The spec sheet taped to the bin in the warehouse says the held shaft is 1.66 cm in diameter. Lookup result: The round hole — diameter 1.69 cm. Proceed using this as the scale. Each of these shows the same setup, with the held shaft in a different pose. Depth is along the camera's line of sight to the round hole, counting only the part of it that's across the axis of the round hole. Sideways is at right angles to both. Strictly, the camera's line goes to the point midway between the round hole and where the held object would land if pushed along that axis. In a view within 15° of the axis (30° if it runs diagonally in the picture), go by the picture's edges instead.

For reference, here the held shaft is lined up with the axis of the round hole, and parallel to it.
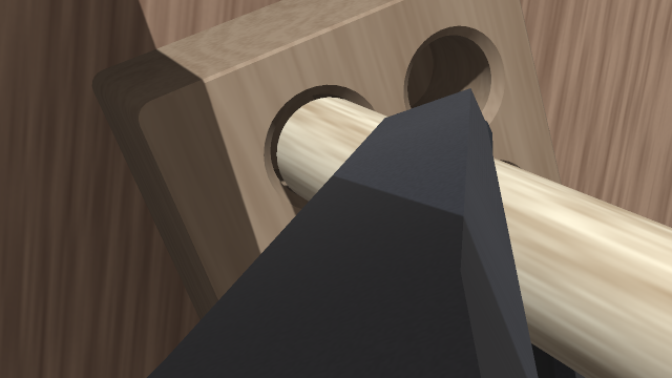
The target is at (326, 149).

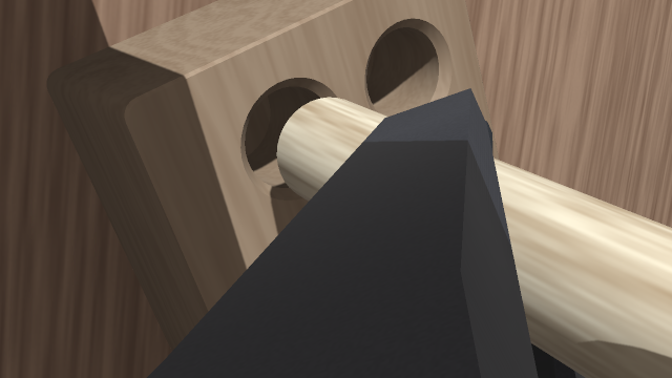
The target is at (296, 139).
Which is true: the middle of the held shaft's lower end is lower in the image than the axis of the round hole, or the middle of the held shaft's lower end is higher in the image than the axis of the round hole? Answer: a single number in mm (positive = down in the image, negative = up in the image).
-0.1

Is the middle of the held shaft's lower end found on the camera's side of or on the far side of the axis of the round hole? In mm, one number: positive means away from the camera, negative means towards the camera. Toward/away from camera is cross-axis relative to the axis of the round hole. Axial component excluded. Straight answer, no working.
0.1
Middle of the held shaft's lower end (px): (327, 149)
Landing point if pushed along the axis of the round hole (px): (297, 139)

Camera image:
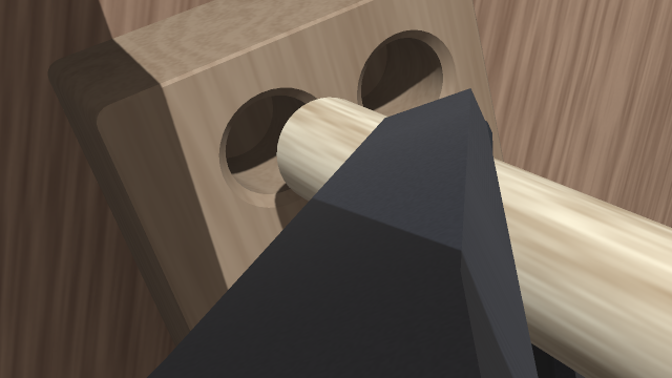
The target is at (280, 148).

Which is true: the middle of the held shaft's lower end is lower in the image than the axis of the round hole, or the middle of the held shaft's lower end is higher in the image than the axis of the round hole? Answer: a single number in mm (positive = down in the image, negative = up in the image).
-4.0

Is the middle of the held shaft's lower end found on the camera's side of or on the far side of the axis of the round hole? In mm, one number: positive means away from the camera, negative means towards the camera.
1.6
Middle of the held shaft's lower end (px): (327, 149)
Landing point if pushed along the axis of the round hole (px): (301, 133)

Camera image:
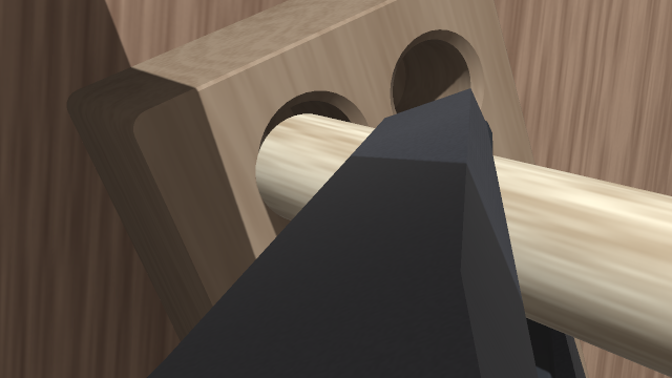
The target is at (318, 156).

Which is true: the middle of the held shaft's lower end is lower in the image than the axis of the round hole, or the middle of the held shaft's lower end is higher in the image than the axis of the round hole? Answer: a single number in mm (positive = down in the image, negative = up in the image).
2.3

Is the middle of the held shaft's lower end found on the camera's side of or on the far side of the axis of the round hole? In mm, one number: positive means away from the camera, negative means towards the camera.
-1.7
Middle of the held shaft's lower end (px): (305, 167)
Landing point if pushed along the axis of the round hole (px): (304, 167)

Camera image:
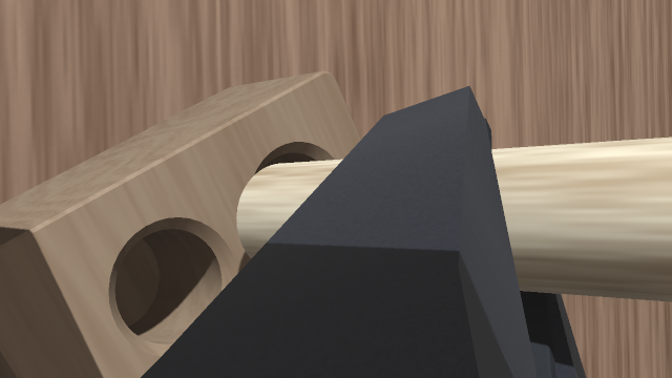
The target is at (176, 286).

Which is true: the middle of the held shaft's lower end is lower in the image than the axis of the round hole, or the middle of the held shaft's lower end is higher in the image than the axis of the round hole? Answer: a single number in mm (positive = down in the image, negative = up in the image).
-10.9

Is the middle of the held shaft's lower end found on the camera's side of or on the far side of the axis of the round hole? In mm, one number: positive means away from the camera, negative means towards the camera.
12.0
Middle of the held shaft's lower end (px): (284, 218)
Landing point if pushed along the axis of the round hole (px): (253, 218)
